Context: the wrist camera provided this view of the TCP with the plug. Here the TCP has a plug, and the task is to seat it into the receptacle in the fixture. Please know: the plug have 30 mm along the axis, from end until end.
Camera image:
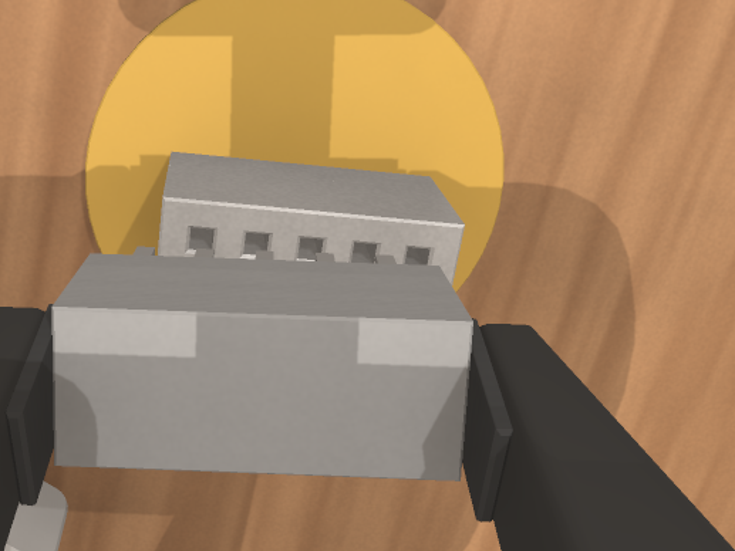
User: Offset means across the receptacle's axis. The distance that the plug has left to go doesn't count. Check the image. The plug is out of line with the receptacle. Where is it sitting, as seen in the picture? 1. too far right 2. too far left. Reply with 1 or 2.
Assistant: 2
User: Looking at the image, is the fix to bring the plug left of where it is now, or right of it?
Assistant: The fix is to bring it right.
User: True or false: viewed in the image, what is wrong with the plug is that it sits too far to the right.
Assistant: False
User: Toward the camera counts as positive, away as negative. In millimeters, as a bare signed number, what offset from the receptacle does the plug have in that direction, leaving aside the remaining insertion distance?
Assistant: 4
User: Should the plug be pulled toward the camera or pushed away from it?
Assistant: pushed
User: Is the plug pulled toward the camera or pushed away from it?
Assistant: pulled
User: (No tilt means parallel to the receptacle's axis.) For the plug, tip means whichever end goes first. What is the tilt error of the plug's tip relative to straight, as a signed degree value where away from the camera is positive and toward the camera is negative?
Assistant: +8°
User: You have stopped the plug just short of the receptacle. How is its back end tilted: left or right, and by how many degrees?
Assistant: Left, 2°
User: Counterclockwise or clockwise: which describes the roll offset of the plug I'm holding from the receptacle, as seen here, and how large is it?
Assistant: Counterclockwise, 5°.
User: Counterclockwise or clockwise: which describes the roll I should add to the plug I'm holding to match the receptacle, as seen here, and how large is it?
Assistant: Clockwise, 5°.
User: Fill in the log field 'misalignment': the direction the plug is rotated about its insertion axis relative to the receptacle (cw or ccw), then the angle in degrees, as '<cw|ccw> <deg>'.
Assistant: ccw 5
